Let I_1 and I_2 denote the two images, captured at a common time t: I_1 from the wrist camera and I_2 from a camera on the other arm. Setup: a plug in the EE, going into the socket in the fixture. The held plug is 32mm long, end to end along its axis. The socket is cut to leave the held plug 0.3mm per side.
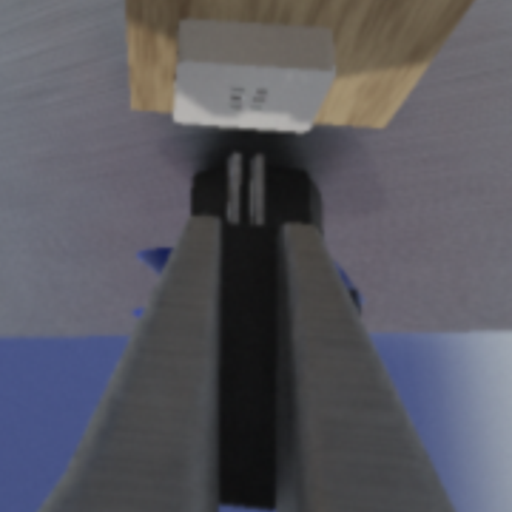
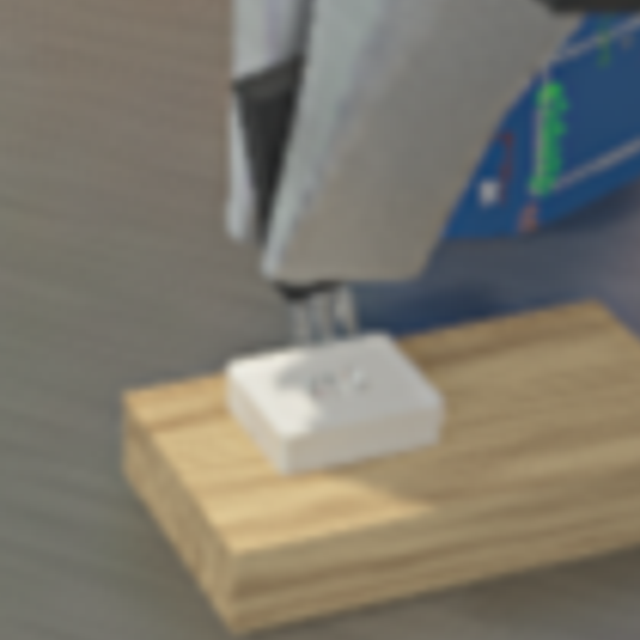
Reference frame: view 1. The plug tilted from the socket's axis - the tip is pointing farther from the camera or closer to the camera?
closer
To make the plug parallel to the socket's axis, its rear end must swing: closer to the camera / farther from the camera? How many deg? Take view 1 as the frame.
11° closer
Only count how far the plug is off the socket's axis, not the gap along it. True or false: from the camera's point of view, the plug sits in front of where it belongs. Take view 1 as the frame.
False
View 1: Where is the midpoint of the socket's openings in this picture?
(247, 99)
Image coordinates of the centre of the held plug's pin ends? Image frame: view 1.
(246, 156)
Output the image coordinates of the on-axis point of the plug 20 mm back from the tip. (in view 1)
(241, 355)
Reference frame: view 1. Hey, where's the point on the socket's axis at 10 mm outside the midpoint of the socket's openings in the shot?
(248, 186)
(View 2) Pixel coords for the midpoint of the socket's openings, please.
(334, 383)
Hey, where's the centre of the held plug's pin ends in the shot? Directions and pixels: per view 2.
(325, 335)
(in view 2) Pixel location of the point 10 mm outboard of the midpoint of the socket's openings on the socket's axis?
(337, 304)
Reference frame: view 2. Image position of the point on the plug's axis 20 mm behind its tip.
(297, 179)
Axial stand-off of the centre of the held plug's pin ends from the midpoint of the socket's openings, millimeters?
6 mm
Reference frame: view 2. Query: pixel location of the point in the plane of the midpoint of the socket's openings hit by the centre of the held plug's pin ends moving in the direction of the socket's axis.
(324, 385)
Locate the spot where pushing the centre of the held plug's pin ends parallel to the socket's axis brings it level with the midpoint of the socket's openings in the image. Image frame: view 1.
(246, 103)
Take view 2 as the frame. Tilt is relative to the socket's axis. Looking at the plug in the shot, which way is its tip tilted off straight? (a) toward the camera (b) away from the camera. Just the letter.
b
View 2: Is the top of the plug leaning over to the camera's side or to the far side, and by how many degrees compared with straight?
To the camera's side, 5 degrees.
